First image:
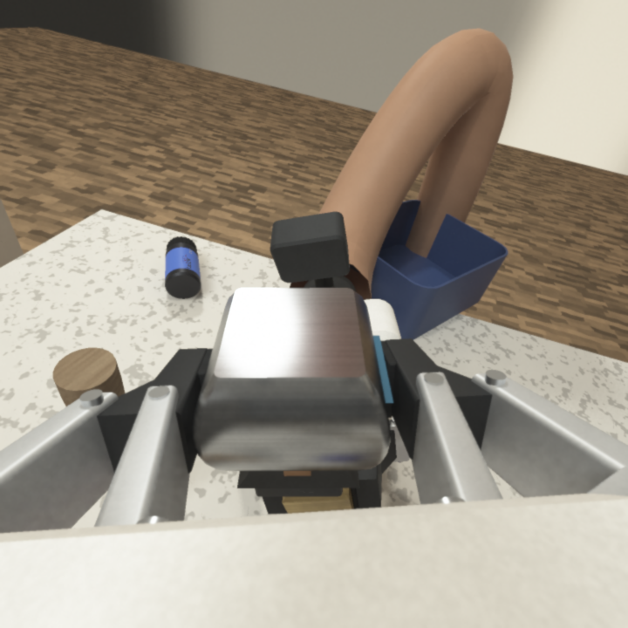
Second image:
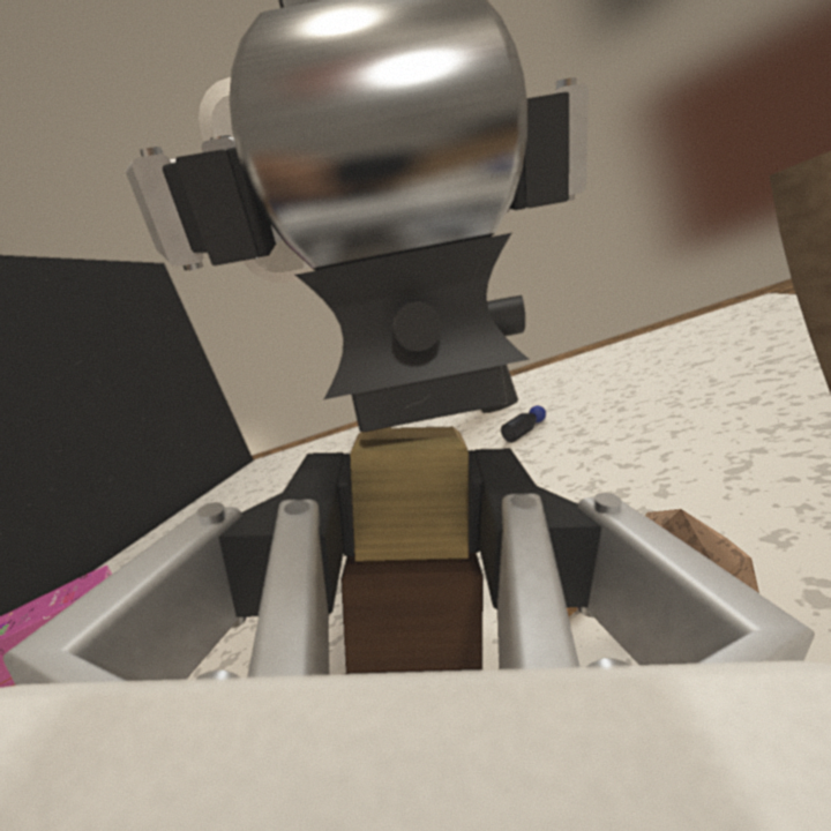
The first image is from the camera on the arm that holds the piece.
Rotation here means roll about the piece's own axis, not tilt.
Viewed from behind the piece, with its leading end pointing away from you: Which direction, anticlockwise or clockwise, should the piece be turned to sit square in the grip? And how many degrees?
3° anticlockwise
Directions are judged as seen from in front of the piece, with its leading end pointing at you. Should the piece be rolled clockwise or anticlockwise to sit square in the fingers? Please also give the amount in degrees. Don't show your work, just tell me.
3° clockwise
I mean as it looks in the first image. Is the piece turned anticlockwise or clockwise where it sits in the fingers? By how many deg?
3° clockwise
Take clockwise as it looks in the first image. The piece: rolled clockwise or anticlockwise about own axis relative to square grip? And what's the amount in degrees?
3° clockwise
